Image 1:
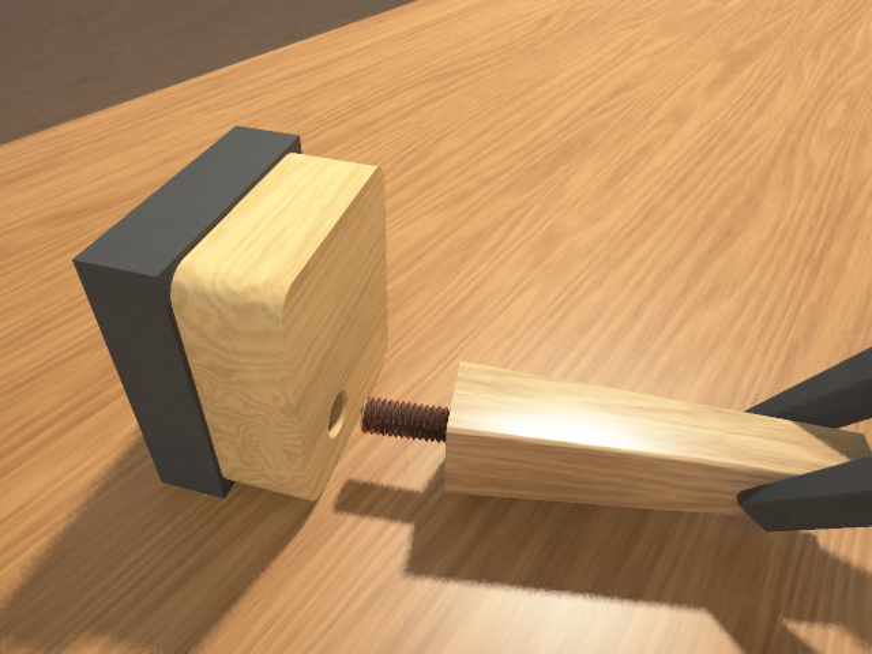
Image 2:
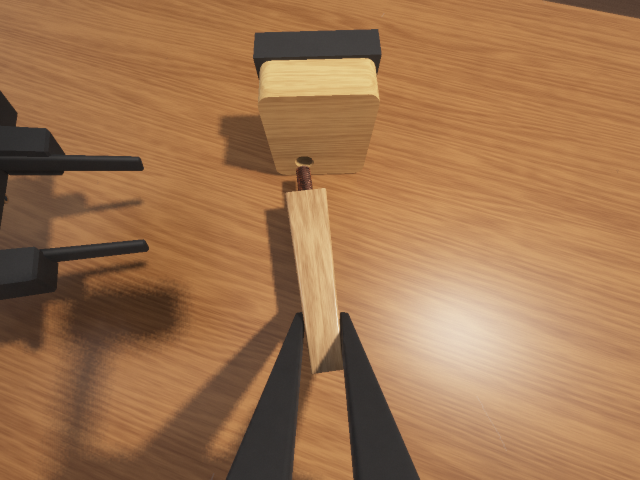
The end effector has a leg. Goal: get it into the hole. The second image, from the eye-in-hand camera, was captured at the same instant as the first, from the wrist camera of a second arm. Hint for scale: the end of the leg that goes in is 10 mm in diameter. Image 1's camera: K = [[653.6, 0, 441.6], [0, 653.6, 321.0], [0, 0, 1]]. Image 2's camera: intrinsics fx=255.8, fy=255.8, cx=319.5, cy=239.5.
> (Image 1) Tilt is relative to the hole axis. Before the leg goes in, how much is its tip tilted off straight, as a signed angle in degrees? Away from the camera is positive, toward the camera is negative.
-3°
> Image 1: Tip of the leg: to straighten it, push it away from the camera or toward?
Away
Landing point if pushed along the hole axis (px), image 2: [302, 159]
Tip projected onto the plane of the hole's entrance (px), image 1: [336, 408]
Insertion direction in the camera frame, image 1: [-0.97, -0.19, 0.17]
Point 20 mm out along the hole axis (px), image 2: [304, 187]
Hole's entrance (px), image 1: [338, 413]
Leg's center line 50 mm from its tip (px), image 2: [311, 238]
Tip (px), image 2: [303, 169]
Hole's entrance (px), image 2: [304, 162]
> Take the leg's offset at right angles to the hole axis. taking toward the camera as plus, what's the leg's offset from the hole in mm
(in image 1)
+3.0 mm
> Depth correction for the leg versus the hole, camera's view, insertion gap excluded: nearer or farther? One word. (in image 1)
farther
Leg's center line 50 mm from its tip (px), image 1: [556, 439]
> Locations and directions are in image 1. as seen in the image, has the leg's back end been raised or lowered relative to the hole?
it's been raised.
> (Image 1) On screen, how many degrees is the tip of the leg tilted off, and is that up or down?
5°, down
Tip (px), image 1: [365, 414]
